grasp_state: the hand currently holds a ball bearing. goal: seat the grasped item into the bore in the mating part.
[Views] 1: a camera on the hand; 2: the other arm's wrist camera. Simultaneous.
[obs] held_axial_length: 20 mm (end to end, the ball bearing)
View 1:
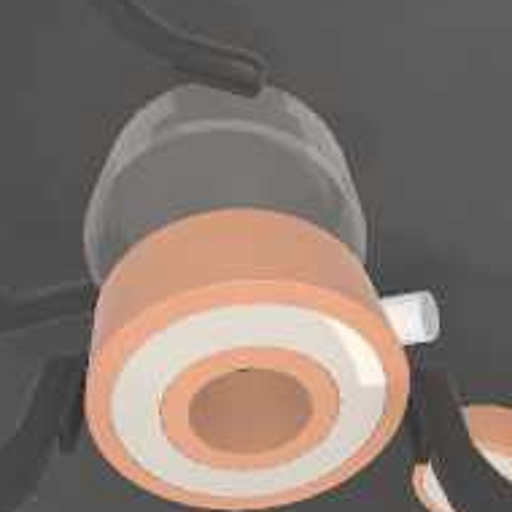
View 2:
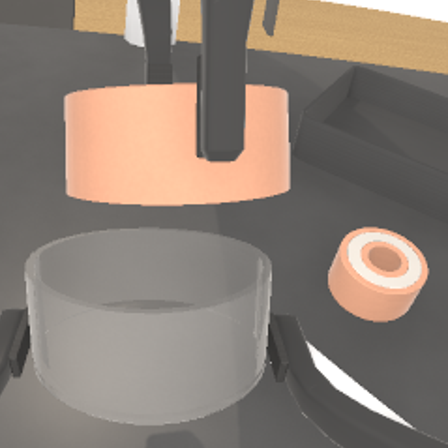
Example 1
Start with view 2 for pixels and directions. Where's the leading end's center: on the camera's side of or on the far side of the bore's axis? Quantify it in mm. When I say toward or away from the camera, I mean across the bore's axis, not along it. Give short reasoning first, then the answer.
View 2: leading end at (178,189), bore at (148,260)
View 1: leading end at (237,332), bore at (224,252)
Let g be the gap along the axis, d the offset away from view 2's camera, and s the offset to the right in view 2
s ≈ 6.2 mm
In view 2 it looks 15.1 mm out along the axis: 0.94 g + 0.34 d - 0.01 s = 15.1
In view 1 it looks 2.5 mm across the axis (right is positive): 0.98 d - 0.17 s = 2.5
Solving: g = 14.8 mm, d = 3.6 mm
So: 3.6 mm to the far side

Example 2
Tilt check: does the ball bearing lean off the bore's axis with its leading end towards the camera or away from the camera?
Towards
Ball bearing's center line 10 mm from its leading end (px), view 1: (243,370)
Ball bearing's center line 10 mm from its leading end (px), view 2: (177,142)
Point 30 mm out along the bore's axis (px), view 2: (148,118)
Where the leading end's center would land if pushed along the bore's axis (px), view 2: (177,255)
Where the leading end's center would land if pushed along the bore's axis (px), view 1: (237,283)
